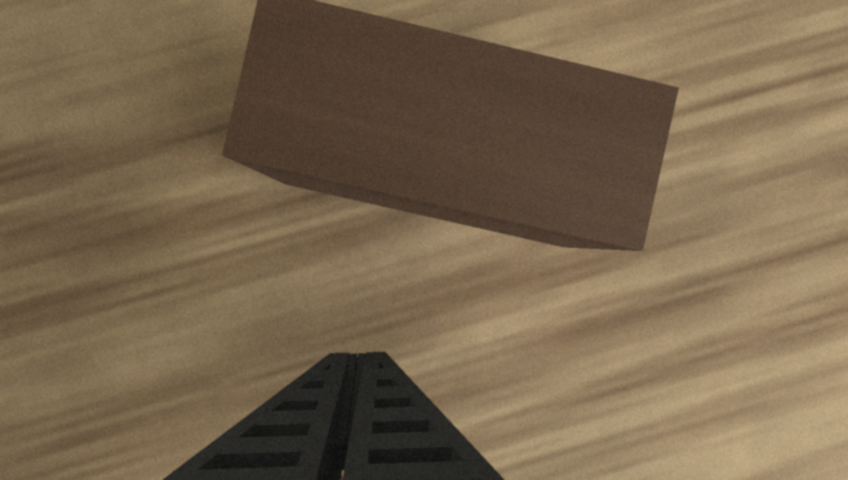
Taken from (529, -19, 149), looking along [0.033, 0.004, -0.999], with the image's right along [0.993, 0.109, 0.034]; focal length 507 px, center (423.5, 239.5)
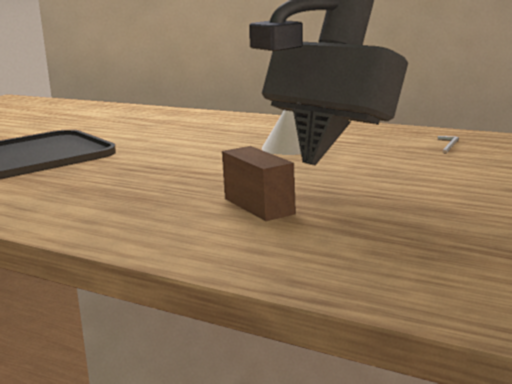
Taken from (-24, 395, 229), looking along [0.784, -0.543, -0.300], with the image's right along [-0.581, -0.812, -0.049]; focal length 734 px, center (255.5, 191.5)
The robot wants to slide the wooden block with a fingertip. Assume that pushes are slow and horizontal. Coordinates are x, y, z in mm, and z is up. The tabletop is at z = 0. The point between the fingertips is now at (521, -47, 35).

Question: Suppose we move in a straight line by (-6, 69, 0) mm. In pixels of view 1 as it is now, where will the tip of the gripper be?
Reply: (365, 53)

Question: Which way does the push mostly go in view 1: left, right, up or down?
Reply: up

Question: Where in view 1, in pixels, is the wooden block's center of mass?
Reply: (444, 145)

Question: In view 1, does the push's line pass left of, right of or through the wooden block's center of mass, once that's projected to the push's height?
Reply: Left of it

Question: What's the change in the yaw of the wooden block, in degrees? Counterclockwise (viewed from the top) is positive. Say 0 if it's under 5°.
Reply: -39
